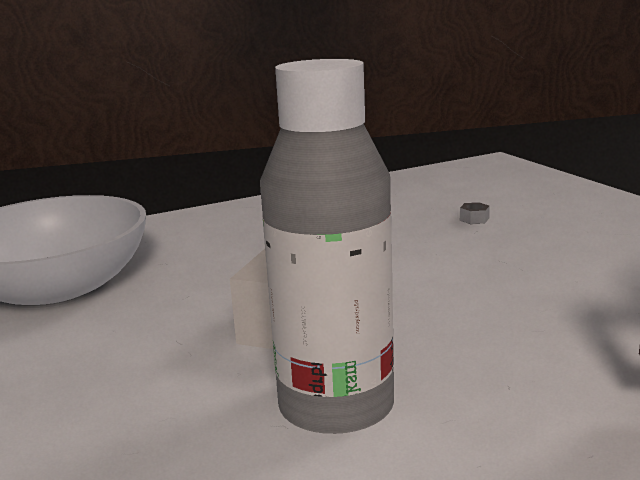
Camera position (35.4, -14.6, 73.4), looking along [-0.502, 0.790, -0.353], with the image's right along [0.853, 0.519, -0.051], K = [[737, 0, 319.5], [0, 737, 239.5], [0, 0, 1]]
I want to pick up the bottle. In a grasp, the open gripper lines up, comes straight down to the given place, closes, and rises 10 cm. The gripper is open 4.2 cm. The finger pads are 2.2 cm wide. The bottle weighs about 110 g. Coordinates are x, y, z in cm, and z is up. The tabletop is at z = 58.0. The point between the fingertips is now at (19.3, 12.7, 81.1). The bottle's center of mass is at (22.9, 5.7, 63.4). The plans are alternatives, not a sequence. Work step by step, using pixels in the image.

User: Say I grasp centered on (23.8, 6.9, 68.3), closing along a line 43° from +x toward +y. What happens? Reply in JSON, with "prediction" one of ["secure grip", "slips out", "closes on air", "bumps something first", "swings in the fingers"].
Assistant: Open fingertips: (303, 128) and (425, 116)
Their height above the table: 10.3 cm
Way in: a finger hits the bottle at (282, 64).
Answer: {"prediction": "bumps something first"}

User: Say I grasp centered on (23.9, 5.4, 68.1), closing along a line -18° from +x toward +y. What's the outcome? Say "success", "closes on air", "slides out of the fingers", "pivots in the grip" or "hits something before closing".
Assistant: Open fingertips: (304, 131) and (394, 149)
Their height above the table: 10.1 cm
Way in: a finger hits the bottle at (320, 59).
Answer: hits something before closing

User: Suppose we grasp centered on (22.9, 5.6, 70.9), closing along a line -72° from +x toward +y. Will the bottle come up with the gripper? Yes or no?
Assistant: Open fingertips: (302, 56) and (333, 40)
Their height above the table: 12.9 cm
Way in: clear.
Between the pads: nothing. They close 0.5 cm short of it.
Answer: No

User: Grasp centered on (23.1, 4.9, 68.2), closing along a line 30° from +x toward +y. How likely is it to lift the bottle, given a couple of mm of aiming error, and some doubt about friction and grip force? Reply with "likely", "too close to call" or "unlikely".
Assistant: Open fingertips: (251, 141) and (383, 135)
Their height above the table: 10.2 cm
Way in: clear.
The fingers overlap it by 2.2 cm from their tips.
Width at the pads: 2.8 cm
Once gripped, the pads press on it about 15° from head-on.
Weight: about 110 g
Center of mass: (329, 266), 0.6 cm horizontally from the middle of where it's gripped
The pads can hold that.
Answer: likely
